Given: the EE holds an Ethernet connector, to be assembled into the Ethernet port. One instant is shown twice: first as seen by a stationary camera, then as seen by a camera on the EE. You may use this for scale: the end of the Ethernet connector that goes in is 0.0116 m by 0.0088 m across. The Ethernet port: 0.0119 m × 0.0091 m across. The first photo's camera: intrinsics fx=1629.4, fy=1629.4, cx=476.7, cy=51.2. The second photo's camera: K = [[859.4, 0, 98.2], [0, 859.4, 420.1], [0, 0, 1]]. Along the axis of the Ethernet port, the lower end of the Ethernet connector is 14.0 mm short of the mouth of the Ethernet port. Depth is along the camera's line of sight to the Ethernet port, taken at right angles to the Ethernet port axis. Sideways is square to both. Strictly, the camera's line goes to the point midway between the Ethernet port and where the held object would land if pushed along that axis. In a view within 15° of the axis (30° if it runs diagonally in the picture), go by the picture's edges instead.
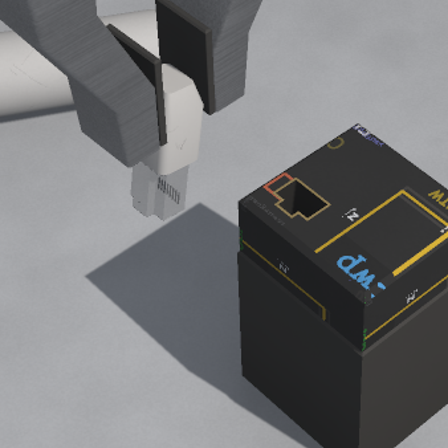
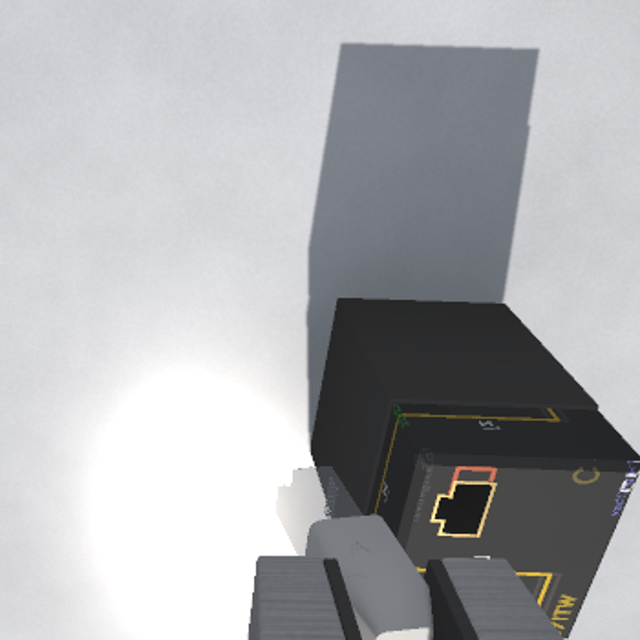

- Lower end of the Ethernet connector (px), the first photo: (157, 203)
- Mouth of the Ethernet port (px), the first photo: (301, 198)
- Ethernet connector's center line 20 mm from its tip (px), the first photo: (162, 136)
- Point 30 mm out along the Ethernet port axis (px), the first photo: (301, 112)
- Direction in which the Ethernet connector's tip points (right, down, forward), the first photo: [-0.17, 0.81, 0.55]
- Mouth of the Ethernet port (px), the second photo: (466, 509)
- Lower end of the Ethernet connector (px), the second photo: (307, 494)
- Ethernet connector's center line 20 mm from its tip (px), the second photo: (352, 572)
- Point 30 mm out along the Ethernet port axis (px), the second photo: (529, 623)
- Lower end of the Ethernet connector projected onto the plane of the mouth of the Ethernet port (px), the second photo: (293, 449)
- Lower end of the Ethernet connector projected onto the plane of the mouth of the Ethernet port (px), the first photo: (160, 243)
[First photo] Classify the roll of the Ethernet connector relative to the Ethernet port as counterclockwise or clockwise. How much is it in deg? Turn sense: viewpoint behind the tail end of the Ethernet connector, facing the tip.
2° counterclockwise
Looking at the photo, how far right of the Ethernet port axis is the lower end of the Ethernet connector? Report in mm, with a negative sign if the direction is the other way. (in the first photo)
-34.7
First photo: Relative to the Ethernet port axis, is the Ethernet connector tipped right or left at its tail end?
Right
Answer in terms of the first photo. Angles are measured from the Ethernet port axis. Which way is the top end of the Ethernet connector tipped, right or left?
It's tipped right.
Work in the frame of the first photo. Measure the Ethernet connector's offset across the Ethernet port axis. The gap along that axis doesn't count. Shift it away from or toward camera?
Away
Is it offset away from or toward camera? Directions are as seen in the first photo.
Toward
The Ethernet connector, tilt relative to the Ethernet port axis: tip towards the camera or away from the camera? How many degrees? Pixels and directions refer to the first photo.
6° towards
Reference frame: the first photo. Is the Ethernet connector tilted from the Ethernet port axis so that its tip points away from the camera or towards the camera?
Towards
